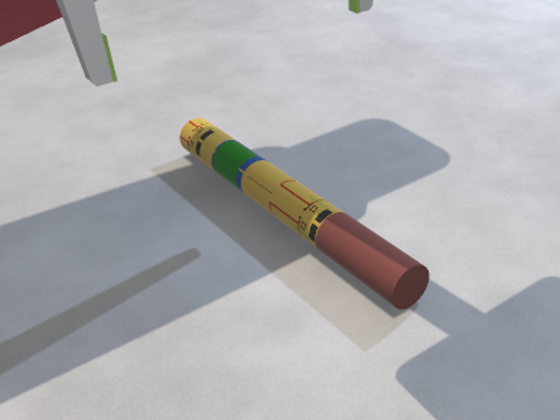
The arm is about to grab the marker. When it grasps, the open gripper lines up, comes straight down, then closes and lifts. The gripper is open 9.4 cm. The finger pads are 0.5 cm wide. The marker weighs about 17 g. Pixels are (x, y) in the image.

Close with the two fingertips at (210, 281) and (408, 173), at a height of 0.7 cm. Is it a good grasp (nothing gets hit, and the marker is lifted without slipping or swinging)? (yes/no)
yes
